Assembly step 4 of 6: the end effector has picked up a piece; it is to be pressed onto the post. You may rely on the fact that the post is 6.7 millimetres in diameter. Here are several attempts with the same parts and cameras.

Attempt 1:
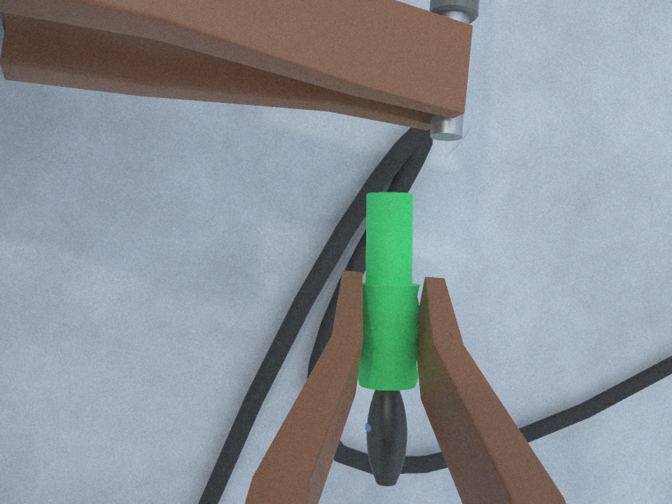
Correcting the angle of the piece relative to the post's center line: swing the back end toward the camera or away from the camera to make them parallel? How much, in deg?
toward, 6°
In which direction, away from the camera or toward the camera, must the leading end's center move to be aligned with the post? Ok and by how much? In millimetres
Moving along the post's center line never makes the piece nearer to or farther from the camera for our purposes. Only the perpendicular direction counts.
toward, 25 mm
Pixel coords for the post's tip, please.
(446,137)
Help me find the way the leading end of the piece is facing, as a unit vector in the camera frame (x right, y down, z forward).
[0.01, -1.00, -0.02]
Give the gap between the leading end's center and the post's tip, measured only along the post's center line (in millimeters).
8 mm

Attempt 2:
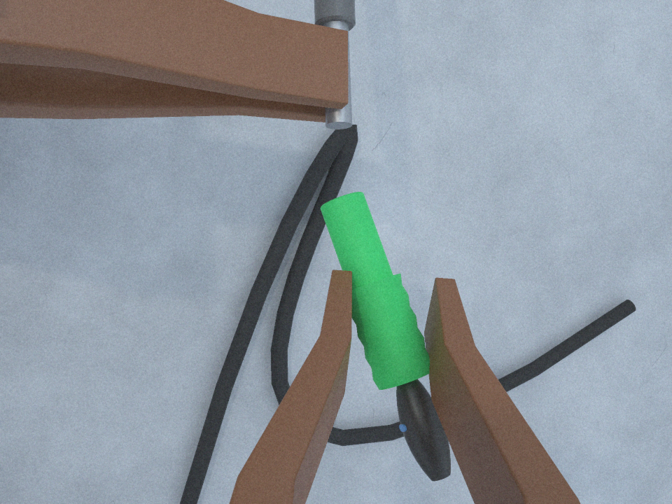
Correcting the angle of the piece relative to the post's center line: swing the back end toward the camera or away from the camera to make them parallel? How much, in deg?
toward, 1°
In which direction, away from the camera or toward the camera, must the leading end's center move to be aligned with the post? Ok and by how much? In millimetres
toward, 1 mm
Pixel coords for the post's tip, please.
(338,125)
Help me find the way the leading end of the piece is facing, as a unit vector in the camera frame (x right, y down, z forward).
[-0.33, -0.94, 0.10]
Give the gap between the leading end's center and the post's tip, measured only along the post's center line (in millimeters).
19 mm

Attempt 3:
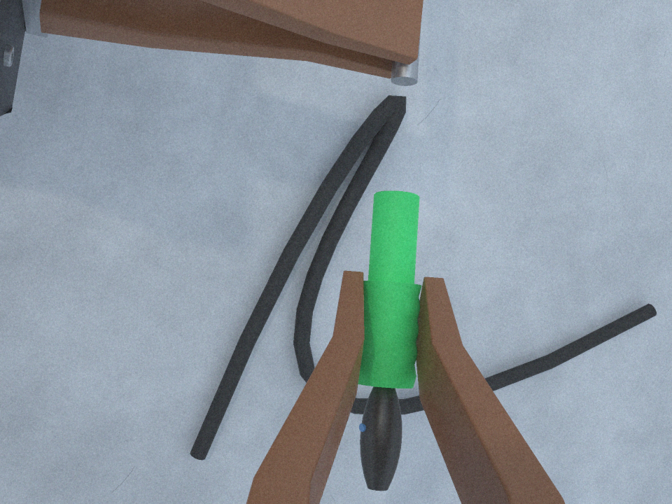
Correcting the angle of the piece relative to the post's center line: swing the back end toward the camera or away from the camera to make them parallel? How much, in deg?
0°
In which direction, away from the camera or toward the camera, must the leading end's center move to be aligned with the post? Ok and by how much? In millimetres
0 mm
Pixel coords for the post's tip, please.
(404,81)
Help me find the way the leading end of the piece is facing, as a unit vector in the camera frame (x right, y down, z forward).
[0.07, -0.99, 0.11]
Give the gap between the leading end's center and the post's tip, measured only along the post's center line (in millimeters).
29 mm

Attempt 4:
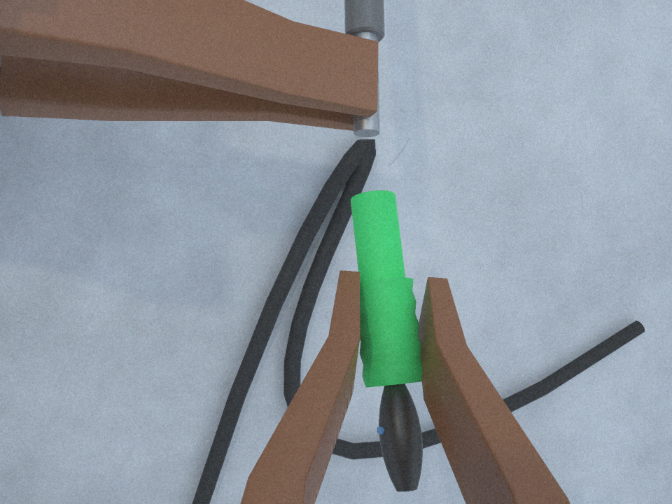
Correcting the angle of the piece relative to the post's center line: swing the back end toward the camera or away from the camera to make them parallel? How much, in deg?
away, 2°
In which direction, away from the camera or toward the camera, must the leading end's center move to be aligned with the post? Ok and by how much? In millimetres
0 mm
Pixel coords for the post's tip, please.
(366,133)
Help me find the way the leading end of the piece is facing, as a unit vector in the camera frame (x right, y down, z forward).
[-0.10, -0.98, 0.19]
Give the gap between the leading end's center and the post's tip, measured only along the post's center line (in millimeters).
17 mm

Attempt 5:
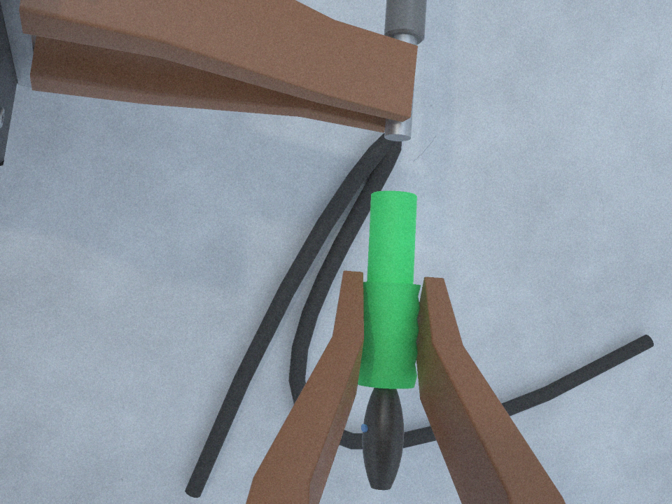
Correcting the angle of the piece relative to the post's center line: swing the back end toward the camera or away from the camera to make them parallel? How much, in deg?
toward, 2°
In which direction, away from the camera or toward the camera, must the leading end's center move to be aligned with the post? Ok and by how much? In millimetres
away, 1 mm
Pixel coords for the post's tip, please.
(397,137)
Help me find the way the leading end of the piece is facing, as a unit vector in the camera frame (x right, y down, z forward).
[0.05, -1.00, 0.08]
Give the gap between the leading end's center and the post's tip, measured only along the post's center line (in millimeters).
15 mm
